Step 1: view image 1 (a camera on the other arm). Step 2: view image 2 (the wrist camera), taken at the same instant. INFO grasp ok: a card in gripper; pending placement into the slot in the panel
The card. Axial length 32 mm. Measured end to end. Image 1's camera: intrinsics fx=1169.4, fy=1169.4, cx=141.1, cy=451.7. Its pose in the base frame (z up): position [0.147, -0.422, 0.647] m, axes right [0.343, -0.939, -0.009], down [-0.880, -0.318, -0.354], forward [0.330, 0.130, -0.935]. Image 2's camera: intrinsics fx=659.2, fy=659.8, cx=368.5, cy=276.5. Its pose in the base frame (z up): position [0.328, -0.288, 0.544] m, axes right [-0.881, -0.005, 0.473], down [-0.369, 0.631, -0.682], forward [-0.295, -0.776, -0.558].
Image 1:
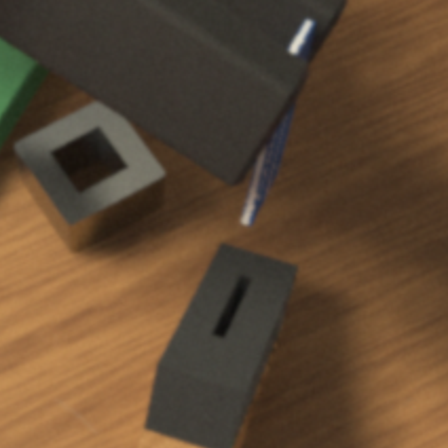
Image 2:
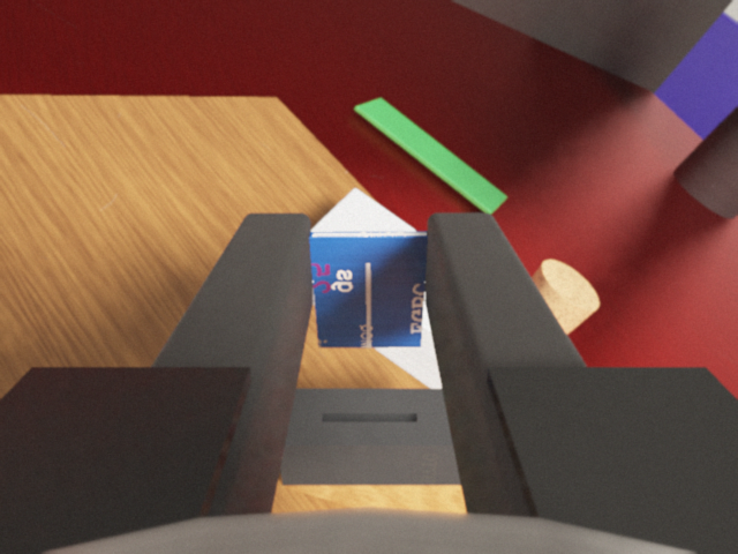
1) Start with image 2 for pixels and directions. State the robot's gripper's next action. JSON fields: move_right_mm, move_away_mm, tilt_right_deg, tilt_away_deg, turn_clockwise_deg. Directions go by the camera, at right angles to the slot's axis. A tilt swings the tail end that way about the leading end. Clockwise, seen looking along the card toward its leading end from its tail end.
{"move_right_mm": 0.0, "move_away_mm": -0.1, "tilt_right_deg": 0, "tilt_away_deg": 0, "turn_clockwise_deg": 0}
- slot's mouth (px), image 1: [232, 305]
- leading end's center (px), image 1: [260, 197]
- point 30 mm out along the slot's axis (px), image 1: [263, 181]
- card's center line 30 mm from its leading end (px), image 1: [295, 52]
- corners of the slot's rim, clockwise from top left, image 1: [240, 274], [252, 278], [224, 338], [211, 334]
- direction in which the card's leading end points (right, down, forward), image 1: [-0.15, 0.73, 0.66]
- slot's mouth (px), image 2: [369, 417]
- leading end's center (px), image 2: [369, 345]
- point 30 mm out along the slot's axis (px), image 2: [369, 334]
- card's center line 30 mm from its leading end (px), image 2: [368, 241]
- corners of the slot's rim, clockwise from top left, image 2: [322, 413], [416, 413], [417, 422], [321, 422]
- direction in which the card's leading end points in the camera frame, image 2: [0.01, 0.77, 0.64]
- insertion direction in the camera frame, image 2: [0.00, 0.77, 0.63]
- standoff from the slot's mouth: 26.5 mm
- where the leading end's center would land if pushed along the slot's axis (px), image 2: [369, 417]
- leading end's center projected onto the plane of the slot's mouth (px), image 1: [232, 305]
